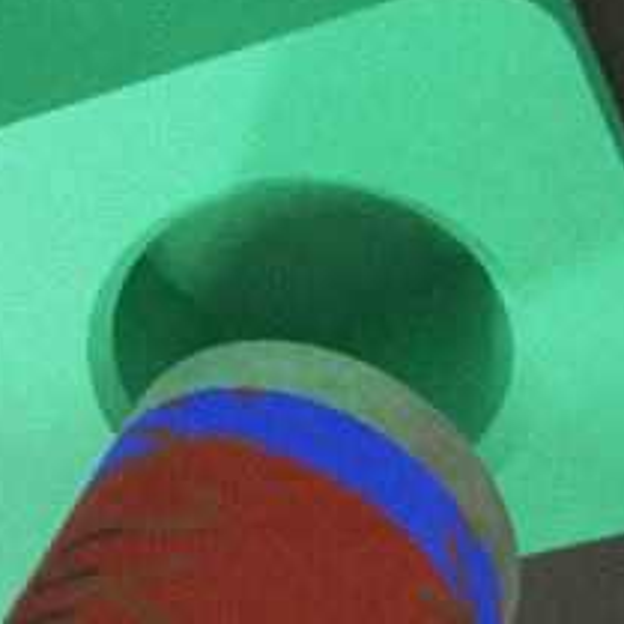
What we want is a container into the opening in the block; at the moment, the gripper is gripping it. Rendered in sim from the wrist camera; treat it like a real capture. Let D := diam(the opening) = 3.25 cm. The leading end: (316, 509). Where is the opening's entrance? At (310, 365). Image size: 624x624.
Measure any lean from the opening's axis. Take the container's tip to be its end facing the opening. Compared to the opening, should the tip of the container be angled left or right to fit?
Left.
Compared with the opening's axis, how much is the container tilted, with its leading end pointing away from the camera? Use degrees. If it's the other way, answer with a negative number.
9
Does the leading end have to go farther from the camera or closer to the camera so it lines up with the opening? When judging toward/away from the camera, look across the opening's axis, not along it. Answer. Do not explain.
Closer
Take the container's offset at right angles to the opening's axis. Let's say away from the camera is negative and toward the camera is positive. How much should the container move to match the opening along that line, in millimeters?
+1 mm
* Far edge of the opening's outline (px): (321, 521)
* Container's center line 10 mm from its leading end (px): (281, 590)
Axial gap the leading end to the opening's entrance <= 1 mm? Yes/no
No
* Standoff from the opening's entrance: 15 mm
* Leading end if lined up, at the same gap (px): (320, 499)
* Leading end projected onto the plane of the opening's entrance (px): (306, 374)
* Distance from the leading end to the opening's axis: 1 mm
